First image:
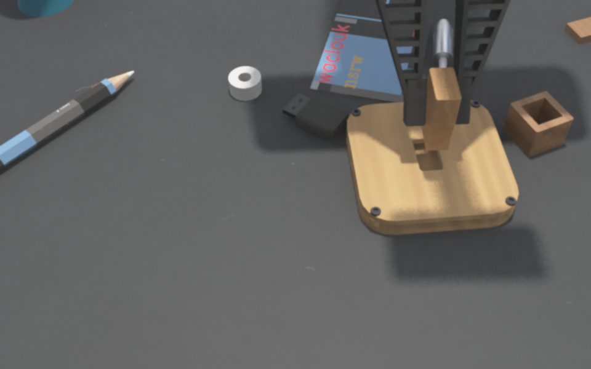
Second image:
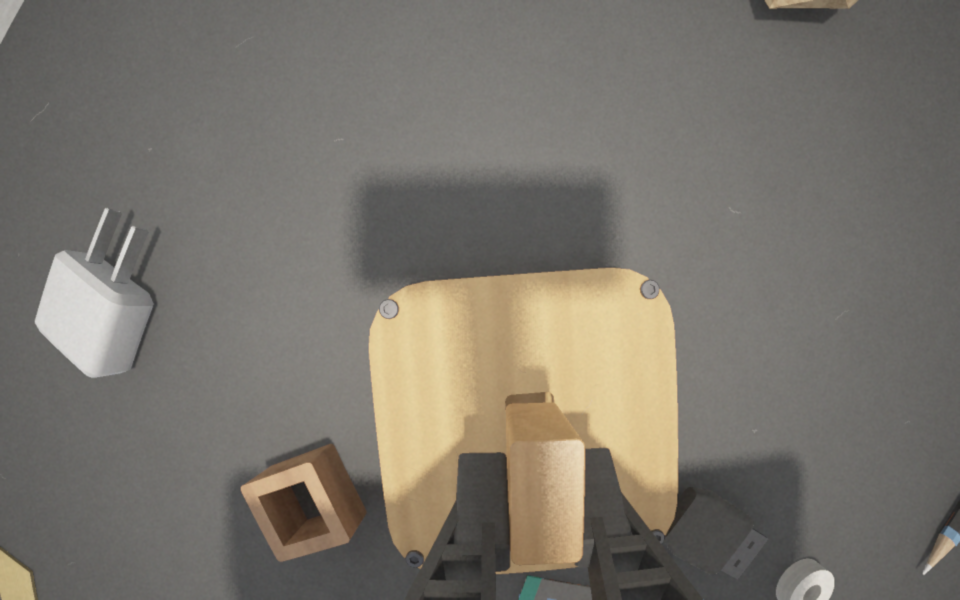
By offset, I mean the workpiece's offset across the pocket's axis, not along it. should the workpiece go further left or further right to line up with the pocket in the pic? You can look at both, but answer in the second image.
further right
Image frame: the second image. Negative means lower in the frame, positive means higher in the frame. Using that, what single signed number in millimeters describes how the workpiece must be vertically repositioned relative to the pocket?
-1 mm
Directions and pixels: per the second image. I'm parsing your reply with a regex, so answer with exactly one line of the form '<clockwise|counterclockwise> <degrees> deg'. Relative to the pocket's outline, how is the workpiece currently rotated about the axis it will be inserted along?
clockwise 3 deg
